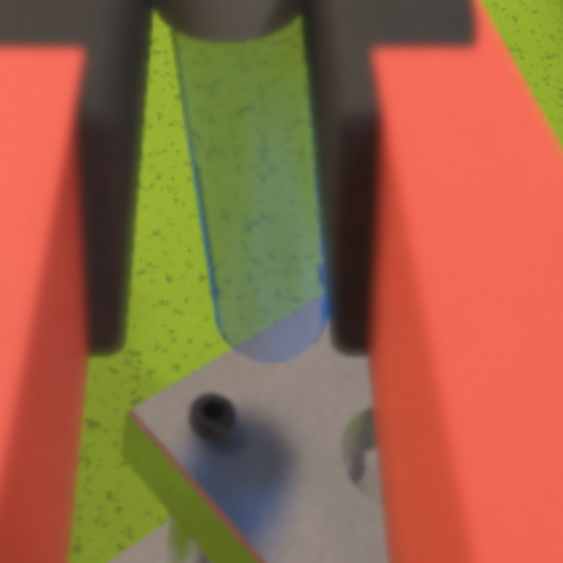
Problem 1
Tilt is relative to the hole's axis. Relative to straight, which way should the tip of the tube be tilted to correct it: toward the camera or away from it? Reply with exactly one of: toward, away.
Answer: toward
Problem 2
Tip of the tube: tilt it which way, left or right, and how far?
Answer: 9° to the left
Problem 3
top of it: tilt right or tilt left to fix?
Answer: right
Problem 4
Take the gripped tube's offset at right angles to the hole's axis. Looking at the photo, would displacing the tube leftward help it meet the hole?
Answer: No
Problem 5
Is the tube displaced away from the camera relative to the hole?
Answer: Yes
